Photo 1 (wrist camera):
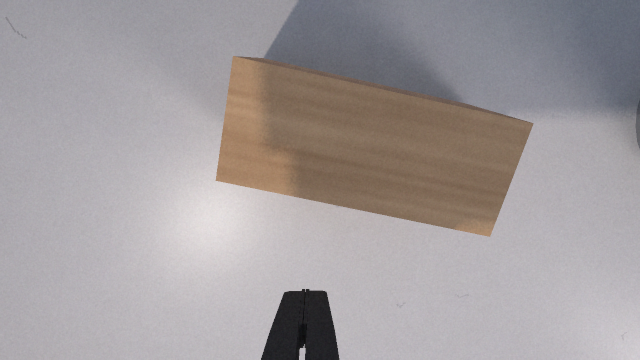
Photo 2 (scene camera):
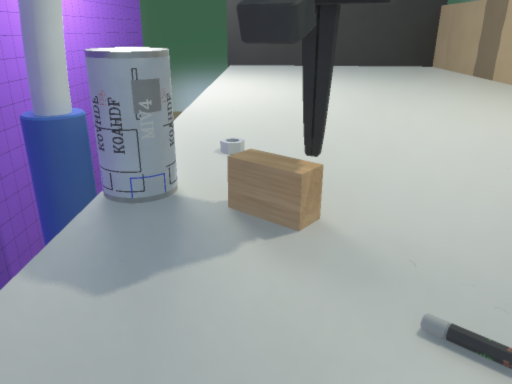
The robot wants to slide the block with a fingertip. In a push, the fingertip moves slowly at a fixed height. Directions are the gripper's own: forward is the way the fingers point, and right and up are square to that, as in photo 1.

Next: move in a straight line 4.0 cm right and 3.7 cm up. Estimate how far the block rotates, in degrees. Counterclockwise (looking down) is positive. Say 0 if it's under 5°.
25

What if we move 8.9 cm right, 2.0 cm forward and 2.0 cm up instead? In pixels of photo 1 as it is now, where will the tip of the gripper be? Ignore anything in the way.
[586, 202]

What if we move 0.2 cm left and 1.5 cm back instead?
[297, 335]
